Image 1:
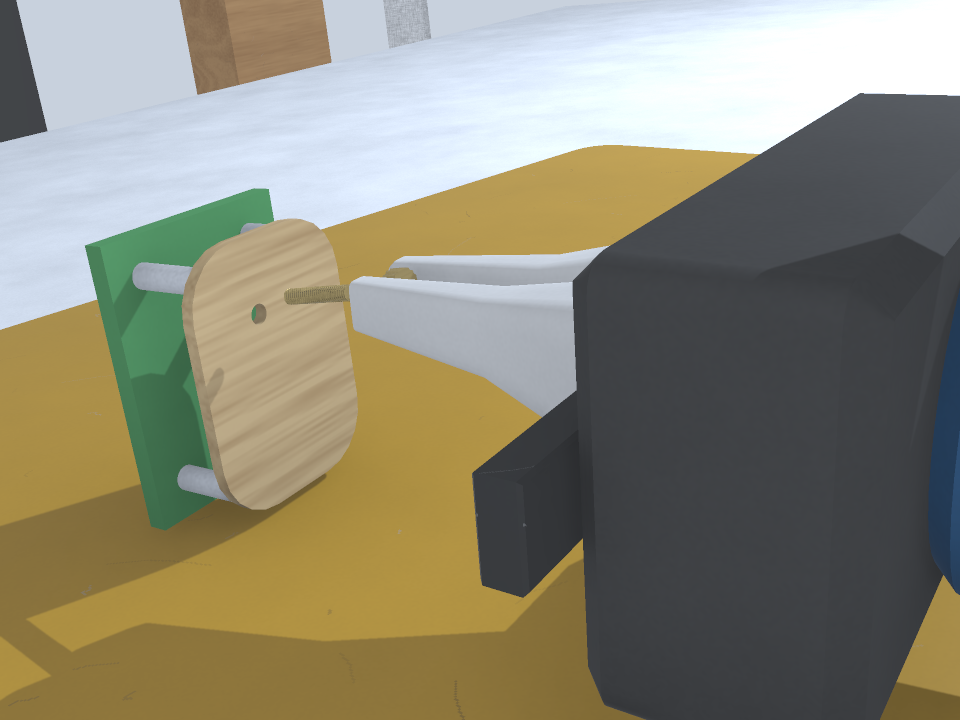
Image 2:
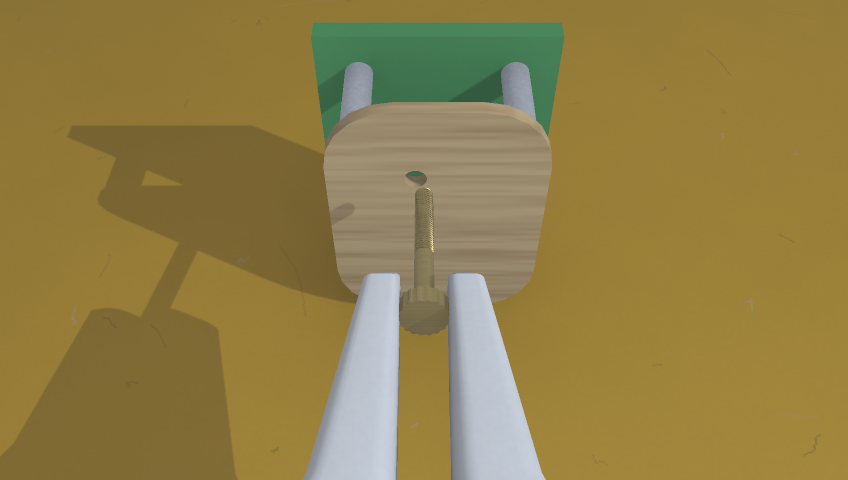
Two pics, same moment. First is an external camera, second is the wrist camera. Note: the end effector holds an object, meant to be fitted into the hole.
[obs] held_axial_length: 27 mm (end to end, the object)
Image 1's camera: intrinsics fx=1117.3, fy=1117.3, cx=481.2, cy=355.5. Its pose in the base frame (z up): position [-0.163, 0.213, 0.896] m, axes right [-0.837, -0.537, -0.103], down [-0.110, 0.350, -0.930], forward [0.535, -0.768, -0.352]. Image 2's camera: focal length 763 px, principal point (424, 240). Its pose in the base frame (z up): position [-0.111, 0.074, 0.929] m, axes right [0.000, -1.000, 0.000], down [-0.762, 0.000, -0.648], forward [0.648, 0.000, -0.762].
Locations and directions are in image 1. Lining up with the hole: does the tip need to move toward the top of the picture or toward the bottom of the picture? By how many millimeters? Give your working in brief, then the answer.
Tip at (289, 296), hole at (259, 314)
Gap along the axis ≈ 6.9 mm
Pushed straight in, it lands at (261, 293)
Its miss has a component of 20.8 px toward the top of the picture
Scale that way ≈ 5.46 px/mm
Offset = 20.8 / 5.46 = 3.8 mm
Final answer: 3.8 mm down

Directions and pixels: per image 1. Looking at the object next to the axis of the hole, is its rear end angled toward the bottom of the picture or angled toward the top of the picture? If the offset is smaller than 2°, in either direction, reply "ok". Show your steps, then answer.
Tip at (289, 296)
10 mm back along its center line: (330, 294)
If it were straight, that would be at (331, 301)
The difference has a component of 7.1 px toward the top of the picture
At about 5.72 px/mm, that's 7.1 / 5.72 = 1.2 mm
Its rear end leans asin(1.2 / 10) = 7° that way, so its tip points toward the bottom of the picture
Final answer: Up

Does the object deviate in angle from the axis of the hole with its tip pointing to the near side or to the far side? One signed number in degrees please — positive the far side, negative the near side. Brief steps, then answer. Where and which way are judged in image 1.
If it were straight, the object would be seen about 48° from end-on
It's seen about 45° from end-on
Its rear end leans 48 - 45 = 3° to the near side, so its tip points to the far side
Final answer: +3
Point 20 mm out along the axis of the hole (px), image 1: (343, 324)
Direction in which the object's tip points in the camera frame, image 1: [-0.82, 0.02, 0.58]
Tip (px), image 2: (424, 193)
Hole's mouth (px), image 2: (415, 179)
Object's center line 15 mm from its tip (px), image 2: (424, 257)
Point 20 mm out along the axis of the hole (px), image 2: (414, 270)
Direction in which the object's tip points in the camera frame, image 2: [0.00, -0.67, 0.75]
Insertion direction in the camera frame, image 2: [0.00, -0.76, 0.65]
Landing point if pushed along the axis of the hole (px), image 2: (424, 164)

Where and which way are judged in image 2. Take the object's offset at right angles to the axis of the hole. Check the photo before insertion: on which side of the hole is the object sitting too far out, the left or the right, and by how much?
The right, 1.4 mm

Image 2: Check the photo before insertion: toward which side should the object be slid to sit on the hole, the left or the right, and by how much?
The left, 1.4 mm

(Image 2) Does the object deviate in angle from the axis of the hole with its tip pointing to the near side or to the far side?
Far side
